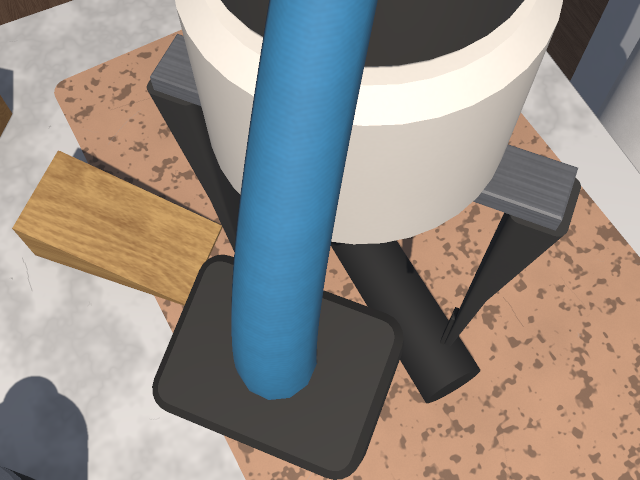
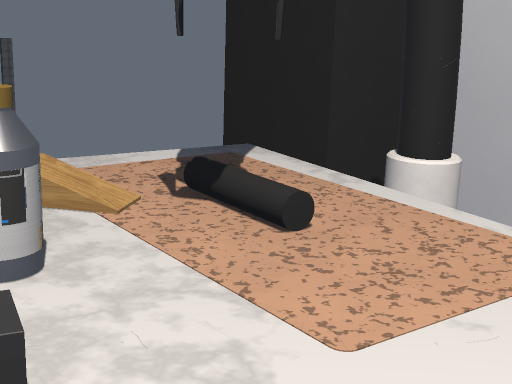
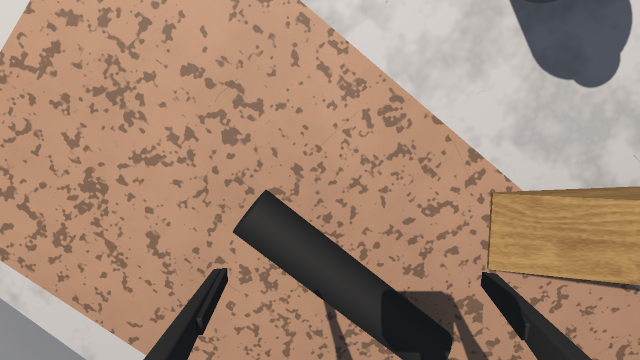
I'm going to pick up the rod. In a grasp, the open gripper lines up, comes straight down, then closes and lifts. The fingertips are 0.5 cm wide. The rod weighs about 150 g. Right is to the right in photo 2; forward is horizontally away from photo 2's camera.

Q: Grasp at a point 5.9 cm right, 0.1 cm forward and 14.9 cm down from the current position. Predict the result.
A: A finger catches its edge, and pushes it aside.
